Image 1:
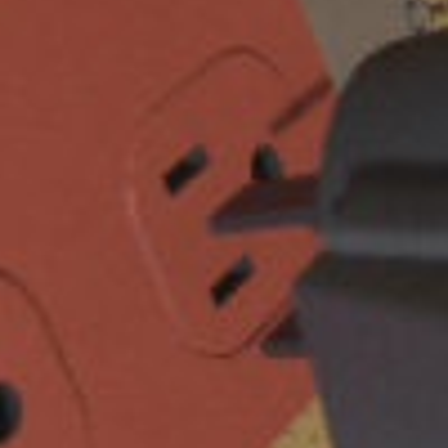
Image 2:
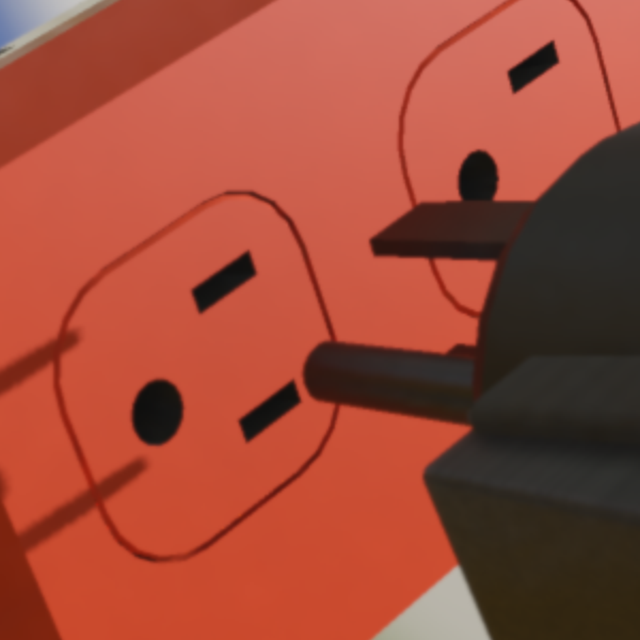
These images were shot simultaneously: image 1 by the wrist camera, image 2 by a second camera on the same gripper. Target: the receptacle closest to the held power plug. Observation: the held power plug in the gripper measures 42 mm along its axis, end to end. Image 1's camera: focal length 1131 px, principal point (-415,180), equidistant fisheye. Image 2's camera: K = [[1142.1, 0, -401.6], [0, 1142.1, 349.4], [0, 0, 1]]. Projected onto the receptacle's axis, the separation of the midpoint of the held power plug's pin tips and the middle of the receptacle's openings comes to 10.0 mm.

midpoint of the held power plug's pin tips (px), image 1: (281,241)
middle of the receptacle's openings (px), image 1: (238,199)
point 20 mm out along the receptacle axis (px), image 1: (394,185)
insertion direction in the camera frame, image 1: [-0.26, 0.08, 0.96]
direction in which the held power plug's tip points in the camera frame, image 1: [-0.24, 0.12, 0.96]
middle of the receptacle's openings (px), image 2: (206,377)
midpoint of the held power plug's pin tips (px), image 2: (369,332)
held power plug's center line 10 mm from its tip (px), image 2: (512,347)
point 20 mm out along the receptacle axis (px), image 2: (454,405)
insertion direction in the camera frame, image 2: [-0.34, -0.07, 0.94]
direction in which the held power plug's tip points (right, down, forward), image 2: [-0.37, -0.12, 0.92]
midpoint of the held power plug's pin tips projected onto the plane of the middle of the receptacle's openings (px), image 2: (255,325)
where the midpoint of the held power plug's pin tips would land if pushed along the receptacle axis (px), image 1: (206,245)

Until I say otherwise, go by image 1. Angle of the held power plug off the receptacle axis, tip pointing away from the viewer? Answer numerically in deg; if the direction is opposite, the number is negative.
1

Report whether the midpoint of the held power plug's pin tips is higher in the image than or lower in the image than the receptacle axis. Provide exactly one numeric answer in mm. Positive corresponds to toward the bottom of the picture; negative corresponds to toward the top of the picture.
4

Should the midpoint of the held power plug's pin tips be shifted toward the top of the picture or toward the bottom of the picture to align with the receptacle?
up

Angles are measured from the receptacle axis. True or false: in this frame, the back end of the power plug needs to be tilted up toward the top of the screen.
False

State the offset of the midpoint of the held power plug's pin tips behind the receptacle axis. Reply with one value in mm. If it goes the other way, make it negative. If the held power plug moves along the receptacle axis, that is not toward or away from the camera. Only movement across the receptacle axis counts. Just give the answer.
-5

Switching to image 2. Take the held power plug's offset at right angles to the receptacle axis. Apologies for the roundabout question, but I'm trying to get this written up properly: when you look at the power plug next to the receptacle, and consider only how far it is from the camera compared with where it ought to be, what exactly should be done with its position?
Move it closer to the camera

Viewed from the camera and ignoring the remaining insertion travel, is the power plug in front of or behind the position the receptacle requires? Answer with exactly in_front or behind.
behind

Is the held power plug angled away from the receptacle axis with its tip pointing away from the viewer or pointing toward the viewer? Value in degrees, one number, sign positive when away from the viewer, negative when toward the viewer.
-2

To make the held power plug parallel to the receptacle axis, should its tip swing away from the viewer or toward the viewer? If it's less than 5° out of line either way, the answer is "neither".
neither
